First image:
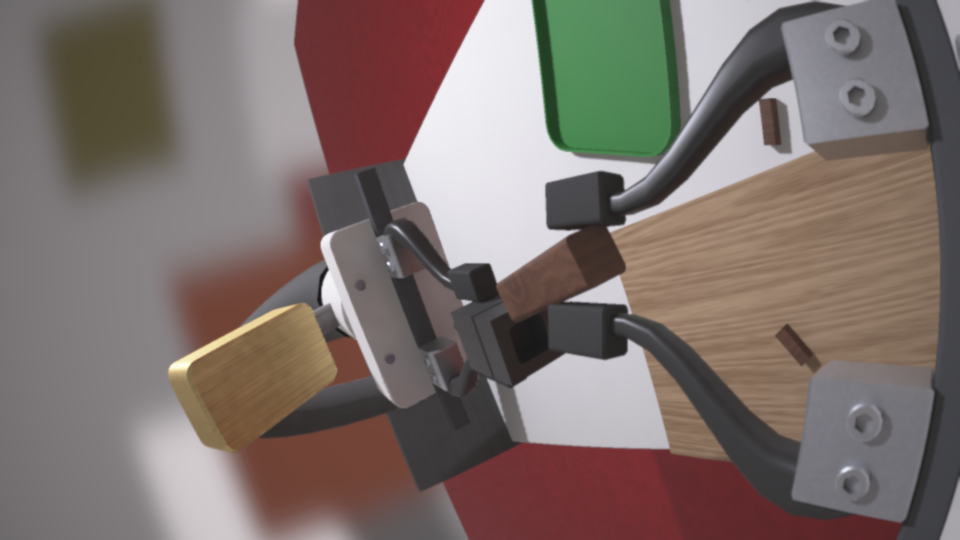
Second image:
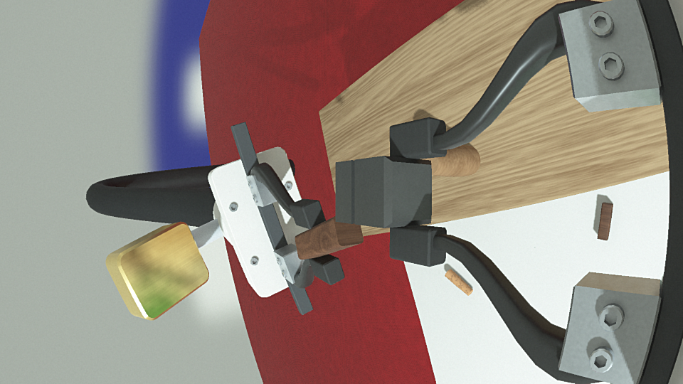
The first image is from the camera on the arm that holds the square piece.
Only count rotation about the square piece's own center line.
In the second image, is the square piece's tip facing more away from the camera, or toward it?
toward

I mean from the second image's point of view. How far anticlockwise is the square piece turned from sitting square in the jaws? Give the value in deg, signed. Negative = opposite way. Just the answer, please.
-19

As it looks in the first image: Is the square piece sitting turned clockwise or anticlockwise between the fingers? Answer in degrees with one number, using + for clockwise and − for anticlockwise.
-19

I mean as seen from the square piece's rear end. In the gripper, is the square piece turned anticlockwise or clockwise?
anticlockwise
